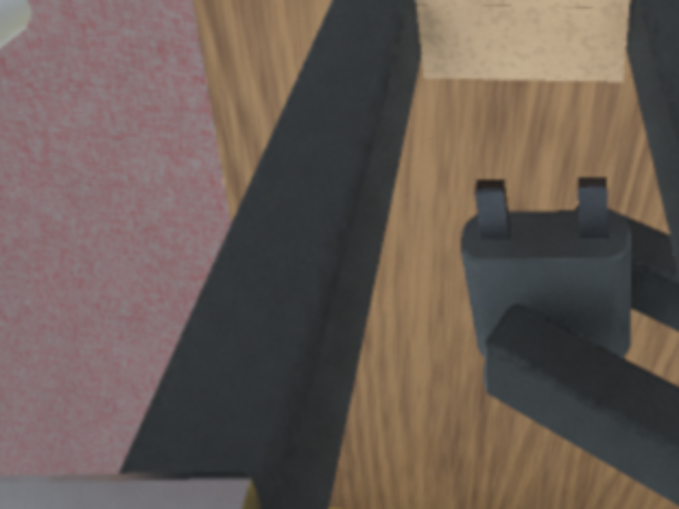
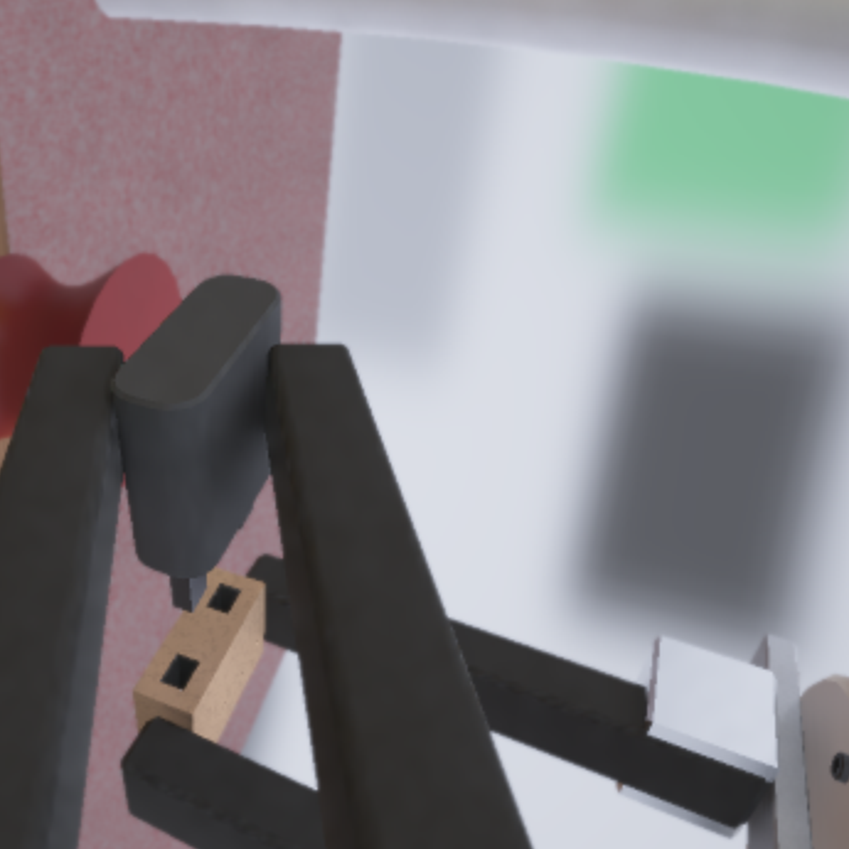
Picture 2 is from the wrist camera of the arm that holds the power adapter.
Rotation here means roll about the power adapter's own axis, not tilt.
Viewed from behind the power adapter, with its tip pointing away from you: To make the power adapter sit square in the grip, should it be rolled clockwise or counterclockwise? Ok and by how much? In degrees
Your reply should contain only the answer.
counterclockwise, 26°
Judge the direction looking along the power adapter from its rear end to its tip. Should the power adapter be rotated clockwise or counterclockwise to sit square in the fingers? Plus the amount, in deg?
counterclockwise, 26°
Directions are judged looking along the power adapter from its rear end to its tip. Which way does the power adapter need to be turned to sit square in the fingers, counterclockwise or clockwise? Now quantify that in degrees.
counterclockwise, 26°
